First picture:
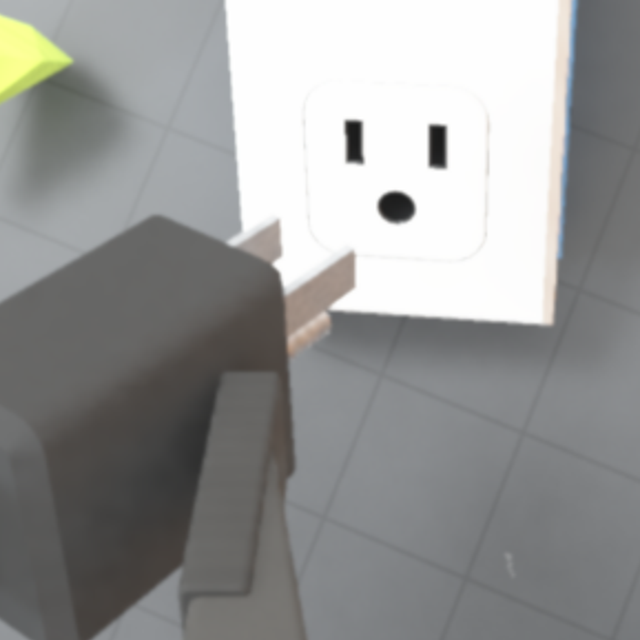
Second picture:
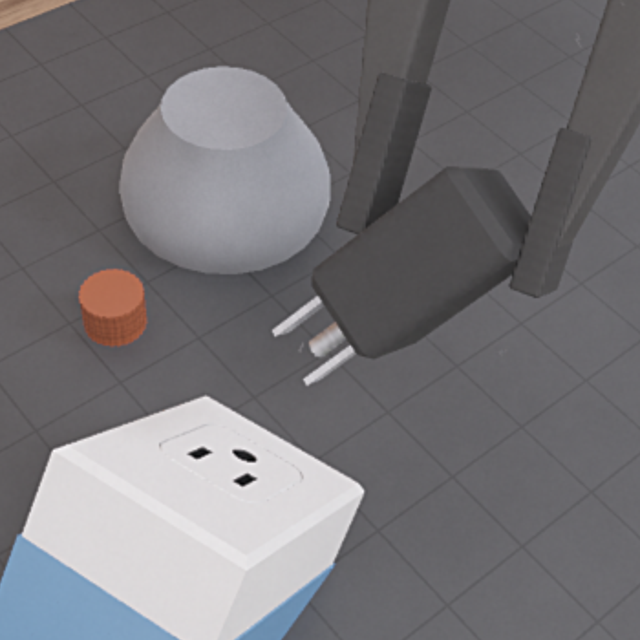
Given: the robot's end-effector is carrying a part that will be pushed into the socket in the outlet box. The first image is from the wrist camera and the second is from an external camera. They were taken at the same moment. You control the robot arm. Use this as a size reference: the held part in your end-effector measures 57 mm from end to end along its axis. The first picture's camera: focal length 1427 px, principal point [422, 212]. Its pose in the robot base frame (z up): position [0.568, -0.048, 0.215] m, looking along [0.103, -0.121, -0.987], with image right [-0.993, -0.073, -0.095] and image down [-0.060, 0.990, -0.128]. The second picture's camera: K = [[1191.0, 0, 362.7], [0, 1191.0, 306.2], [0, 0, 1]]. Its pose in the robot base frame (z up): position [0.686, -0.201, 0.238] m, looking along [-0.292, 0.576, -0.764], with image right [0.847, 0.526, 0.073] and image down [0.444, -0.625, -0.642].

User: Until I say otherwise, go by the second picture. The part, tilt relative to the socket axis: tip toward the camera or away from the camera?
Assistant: Away

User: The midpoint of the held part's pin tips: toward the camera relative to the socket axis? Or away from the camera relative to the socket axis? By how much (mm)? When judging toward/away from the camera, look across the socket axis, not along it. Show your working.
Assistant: The second picture: tip at [304, 353], socket at [233, 461]
The first picture: tip at [317, 281], socket at [396, 174]
Let g be the gap along the axis, d the offset away from the second picture's camera, and s the offset to the right in the second picture
s ≈ 5.6 mm
In the second picture it looks 27.9 mm out along the axis: 0.91 g + 0.41 d = 27.9
In the first picture it looks -6.1 mm across the axis (right is positive): 0.57 d - 0.82 s = -6.1
Solving: g = 31.9 mm, d = -2.6 mm
=> Toward, 2.6 mm

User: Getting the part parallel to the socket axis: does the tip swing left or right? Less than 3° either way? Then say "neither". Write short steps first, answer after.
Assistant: Tip at [304, 353]
50 mm back along its center line: [480, 224]
If it were straight, that would be at [390, 146]
The difference has a component of 111.2 px right
At about 4.74 px/mm, that's 111.2 / 4.74 = 23.5 mm
Its rear end leans asin(23.5 / 50) = 28° that way, so its tip points left
=> Right
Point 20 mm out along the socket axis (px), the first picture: [376, 242]
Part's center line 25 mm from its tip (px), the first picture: [185, 373]
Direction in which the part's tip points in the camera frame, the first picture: [0.60, -0.41, 0.69]
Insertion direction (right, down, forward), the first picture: [0.12, -0.50, 0.86]
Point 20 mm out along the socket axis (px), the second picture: [263, 386]
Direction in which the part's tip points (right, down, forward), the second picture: [-0.75, 0.55, 0.36]
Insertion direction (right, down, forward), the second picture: [-0.38, 0.89, 0.26]
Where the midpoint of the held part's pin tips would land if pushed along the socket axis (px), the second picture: [253, 474]
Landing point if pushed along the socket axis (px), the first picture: [355, 168]

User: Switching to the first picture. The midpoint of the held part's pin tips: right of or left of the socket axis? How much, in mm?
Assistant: Left, 6.1 mm

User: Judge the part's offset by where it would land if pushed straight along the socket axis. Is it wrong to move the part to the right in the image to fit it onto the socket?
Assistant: No
